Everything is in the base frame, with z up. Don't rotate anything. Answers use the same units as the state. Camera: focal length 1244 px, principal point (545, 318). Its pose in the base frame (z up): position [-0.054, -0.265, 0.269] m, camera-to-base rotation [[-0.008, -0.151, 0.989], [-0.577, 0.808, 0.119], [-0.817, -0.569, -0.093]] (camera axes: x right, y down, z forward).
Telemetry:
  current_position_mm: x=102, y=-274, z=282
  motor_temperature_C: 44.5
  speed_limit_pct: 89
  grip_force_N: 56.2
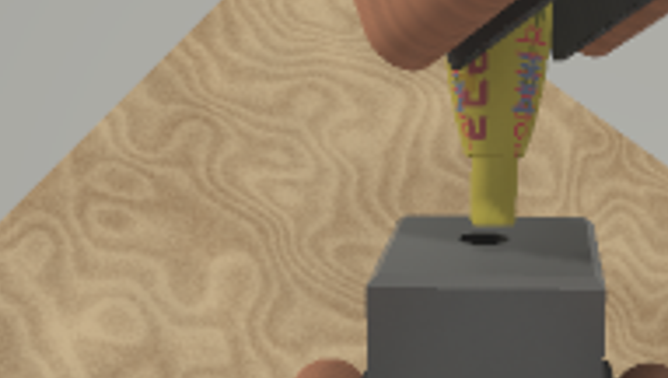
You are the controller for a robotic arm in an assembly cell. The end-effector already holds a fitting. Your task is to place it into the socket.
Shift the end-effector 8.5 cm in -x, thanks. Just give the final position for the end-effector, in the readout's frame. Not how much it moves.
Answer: x=17, y=-274, z=282
